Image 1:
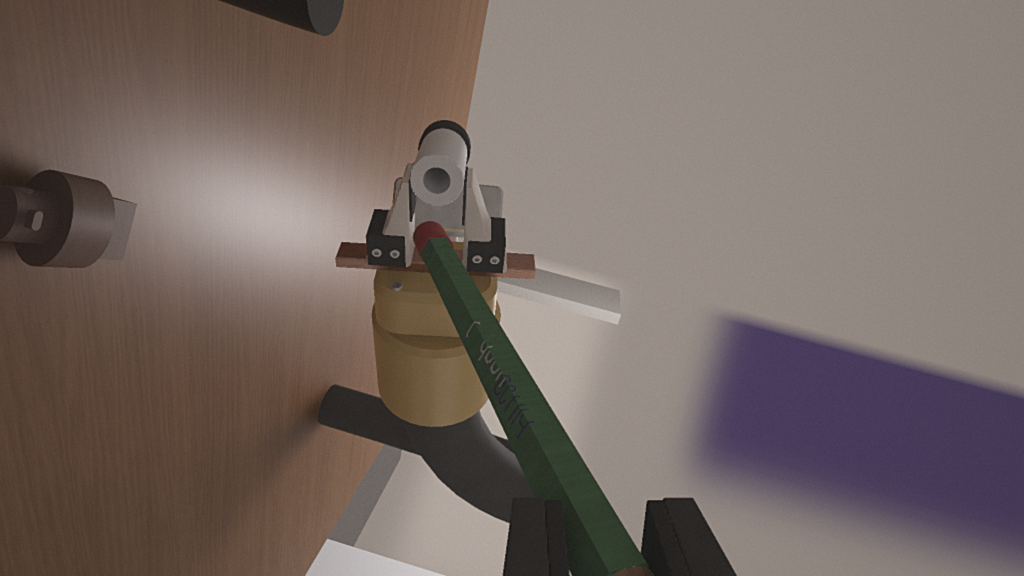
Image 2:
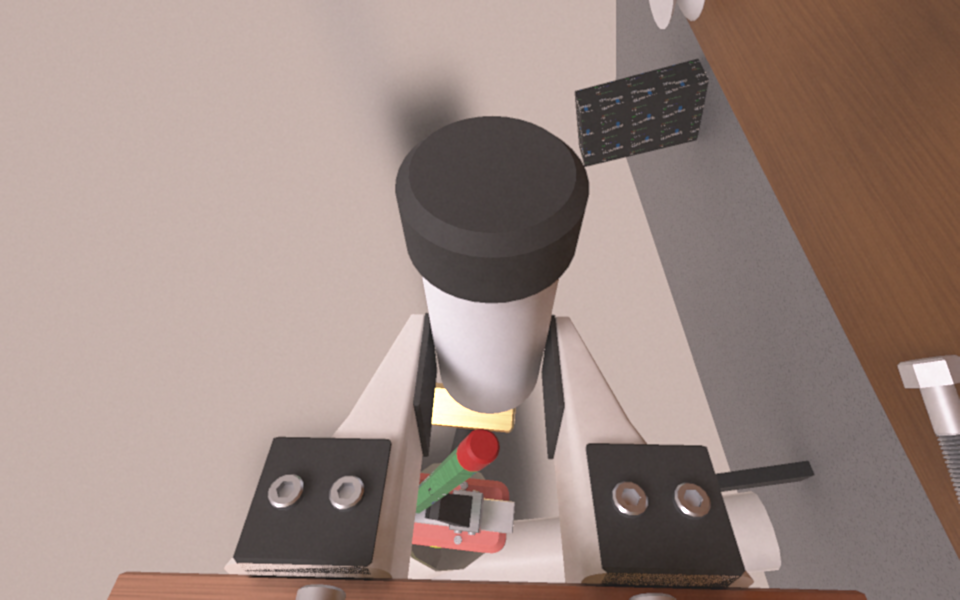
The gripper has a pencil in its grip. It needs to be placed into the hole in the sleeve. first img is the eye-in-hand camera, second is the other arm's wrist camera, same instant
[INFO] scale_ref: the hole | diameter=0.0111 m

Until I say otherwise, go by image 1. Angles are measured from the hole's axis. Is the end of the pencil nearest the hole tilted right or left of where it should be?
left
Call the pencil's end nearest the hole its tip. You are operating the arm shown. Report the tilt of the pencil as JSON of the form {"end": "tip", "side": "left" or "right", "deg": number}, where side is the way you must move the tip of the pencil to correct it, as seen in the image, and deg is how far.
{"end": "tip", "side": "right", "deg": 15}
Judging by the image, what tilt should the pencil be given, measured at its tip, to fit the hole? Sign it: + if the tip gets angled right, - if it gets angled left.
15°
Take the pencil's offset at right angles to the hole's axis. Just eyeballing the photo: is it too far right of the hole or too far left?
It's too far right.
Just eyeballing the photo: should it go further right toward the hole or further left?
It should go further left.
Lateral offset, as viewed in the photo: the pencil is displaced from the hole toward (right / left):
Right
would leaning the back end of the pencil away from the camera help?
yes
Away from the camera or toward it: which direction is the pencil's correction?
Toward the camera.
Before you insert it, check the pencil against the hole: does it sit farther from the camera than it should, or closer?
Farther
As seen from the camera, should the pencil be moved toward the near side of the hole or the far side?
near
